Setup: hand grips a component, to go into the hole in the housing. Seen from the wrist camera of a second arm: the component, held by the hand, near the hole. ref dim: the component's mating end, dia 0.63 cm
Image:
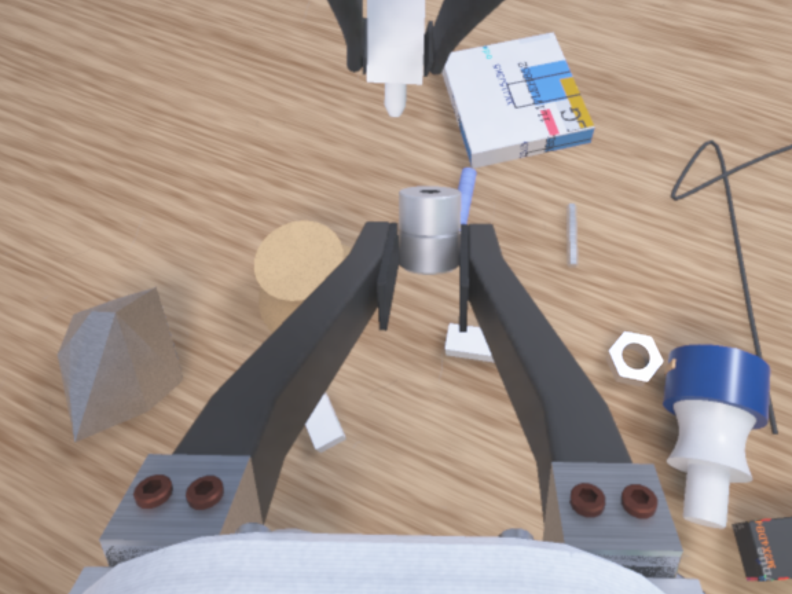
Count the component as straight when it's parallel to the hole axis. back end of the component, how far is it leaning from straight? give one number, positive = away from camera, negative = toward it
-8°

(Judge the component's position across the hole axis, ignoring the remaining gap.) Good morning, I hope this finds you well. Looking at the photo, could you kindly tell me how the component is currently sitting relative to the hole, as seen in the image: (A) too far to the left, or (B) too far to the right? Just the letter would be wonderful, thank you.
A
